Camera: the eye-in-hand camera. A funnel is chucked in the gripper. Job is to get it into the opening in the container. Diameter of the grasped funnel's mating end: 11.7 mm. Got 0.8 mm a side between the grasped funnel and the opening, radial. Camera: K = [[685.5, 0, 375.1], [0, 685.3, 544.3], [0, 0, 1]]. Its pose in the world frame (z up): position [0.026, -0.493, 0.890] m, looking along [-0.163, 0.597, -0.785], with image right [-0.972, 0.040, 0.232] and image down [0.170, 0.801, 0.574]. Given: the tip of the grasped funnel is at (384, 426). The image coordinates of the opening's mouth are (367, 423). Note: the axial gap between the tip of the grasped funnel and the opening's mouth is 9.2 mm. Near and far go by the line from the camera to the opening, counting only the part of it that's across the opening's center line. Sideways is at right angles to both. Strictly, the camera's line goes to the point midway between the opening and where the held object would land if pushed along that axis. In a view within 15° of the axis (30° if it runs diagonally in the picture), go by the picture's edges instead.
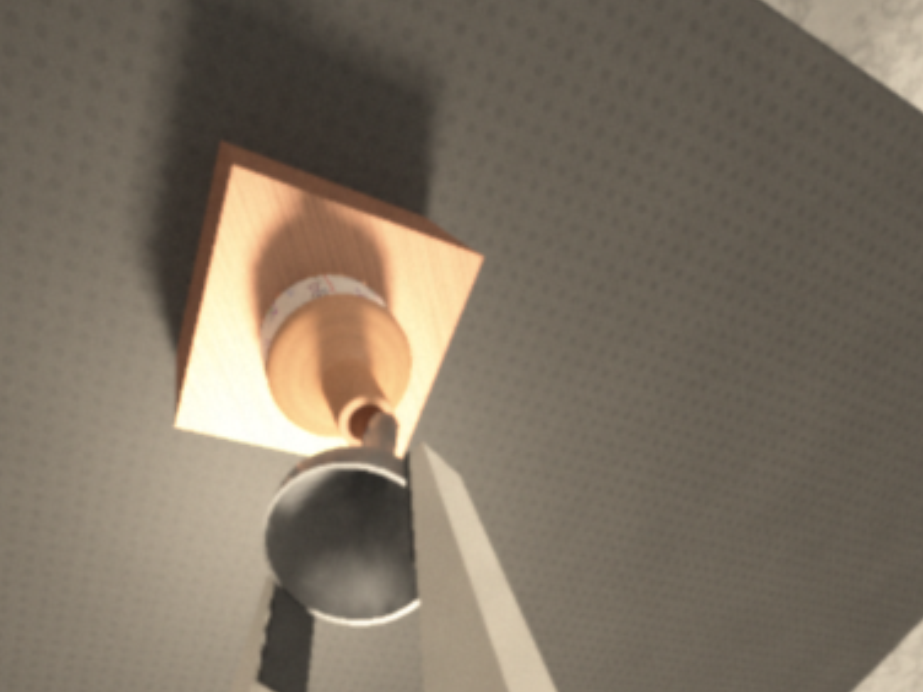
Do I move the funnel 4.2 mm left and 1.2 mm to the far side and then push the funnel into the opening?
No. Swing the funnel's rear end 14 degrees right and 15 degrees to the far side, pivoting on its leading end. Then make that move, and push it straight in.
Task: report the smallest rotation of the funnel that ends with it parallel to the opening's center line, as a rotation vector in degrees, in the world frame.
[-8, -19, 0]
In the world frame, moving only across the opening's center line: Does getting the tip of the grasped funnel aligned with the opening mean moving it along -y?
no
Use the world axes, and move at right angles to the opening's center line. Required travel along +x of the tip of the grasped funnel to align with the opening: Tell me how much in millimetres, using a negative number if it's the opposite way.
+3.4
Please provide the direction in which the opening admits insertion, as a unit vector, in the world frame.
[0.00, 0.00, -1.00]
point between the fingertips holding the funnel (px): (358, 524)
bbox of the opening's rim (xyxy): [347, 403, 387, 441]
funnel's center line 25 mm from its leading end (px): (376, 457)
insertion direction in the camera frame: [-0.23, -0.57, 0.79]
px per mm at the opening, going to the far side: 2.8
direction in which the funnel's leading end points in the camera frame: [0.10, -0.48, 0.87]
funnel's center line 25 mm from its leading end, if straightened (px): (406, 466)
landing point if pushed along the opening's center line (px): (377, 413)
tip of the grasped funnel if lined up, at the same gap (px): (374, 436)
